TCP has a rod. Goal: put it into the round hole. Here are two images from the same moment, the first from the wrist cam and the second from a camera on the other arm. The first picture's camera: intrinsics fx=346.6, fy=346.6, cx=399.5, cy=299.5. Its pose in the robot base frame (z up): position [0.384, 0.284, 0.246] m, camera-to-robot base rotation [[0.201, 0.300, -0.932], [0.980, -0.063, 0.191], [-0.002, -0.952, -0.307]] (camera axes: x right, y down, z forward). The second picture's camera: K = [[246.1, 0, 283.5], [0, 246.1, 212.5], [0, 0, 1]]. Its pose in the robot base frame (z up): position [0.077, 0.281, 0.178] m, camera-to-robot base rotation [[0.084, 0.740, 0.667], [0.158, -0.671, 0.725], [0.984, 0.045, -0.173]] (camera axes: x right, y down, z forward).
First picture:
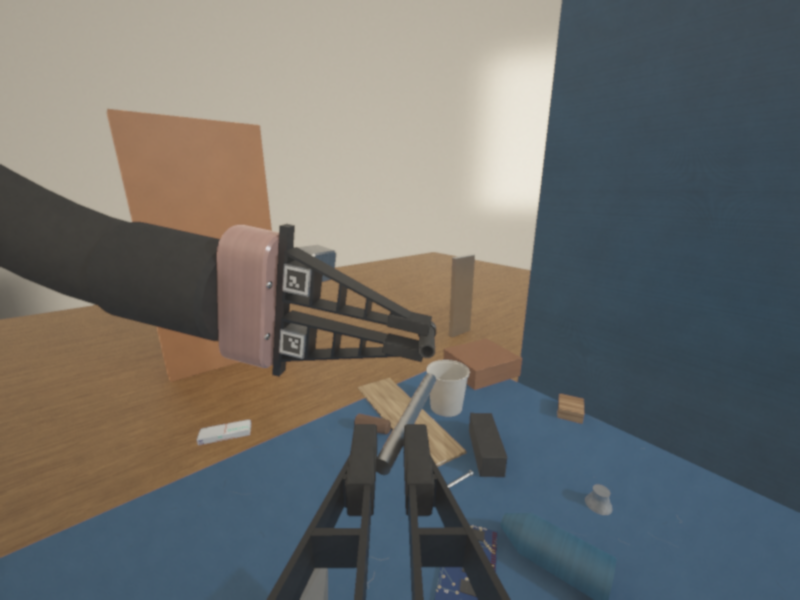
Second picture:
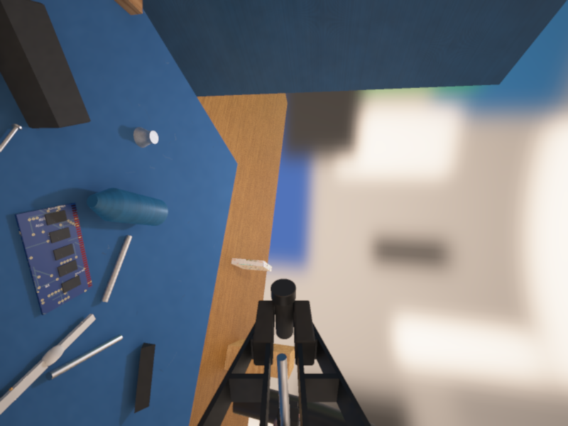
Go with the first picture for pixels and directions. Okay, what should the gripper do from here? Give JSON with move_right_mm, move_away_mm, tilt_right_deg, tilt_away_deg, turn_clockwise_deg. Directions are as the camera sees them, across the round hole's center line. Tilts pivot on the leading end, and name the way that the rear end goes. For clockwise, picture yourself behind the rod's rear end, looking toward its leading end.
{"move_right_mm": -1.3, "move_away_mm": -2.4, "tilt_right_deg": 15, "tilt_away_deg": 5, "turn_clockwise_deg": 0}
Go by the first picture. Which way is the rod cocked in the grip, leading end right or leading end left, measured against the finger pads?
right
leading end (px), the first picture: (430, 378)
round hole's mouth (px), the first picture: (427, 351)
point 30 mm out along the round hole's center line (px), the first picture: (427, 380)
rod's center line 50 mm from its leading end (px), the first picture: (396, 439)
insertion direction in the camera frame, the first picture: [0.07, -0.33, 0.94]
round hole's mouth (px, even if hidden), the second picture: (284, 332)
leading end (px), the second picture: (281, 357)
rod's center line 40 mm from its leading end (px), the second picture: (284, 412)
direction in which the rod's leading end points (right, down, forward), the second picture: [-0.05, -0.98, -0.20]
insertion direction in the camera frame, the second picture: [-0.02, -0.89, -0.45]
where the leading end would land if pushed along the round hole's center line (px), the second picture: (280, 329)
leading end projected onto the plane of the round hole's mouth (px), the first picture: (429, 355)
